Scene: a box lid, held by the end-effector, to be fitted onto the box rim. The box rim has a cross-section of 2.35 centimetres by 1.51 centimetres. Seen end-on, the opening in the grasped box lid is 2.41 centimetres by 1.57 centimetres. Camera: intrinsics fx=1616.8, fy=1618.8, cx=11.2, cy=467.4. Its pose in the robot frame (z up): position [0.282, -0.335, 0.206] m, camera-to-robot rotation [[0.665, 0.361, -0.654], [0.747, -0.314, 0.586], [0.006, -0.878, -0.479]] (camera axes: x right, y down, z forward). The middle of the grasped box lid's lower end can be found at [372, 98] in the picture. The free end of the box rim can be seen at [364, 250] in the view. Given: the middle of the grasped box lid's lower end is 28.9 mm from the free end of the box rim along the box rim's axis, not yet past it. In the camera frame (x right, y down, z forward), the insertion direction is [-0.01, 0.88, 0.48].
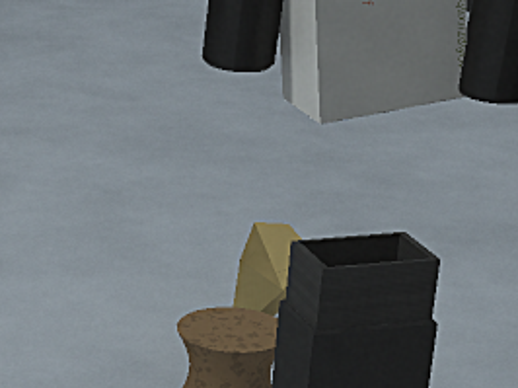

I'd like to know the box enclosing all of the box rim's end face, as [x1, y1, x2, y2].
[291, 231, 440, 269]
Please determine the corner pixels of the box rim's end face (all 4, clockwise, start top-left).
[291, 240], [404, 231], [440, 259], [322, 269]
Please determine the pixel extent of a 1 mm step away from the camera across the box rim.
1.9
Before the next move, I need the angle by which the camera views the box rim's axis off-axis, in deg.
70
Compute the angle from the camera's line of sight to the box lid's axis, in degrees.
74
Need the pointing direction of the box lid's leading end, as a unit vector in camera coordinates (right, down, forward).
[0.13, 0.88, 0.47]
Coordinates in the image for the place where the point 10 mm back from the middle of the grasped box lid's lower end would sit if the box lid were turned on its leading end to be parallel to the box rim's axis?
[379, 42]
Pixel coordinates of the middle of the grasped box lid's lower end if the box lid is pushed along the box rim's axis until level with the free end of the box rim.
[355, 251]
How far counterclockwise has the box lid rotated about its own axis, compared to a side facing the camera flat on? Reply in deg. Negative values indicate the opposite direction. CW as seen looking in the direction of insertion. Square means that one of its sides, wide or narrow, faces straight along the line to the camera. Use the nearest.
22
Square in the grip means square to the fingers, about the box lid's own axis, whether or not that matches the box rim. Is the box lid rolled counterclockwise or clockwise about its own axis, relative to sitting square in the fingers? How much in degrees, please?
26° counterclockwise
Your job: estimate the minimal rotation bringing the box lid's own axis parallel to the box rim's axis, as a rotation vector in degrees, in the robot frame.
[-5, 6, 0]
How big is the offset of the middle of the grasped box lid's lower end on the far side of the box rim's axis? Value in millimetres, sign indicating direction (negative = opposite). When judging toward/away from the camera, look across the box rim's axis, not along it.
-1.0
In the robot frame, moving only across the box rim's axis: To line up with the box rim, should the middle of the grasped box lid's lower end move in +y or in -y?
+y
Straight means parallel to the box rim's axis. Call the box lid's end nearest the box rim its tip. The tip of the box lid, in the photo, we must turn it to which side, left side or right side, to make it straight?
left
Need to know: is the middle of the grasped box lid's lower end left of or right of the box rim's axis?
Left
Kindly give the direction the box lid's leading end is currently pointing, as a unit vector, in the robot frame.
[0.10, 0.09, -0.99]
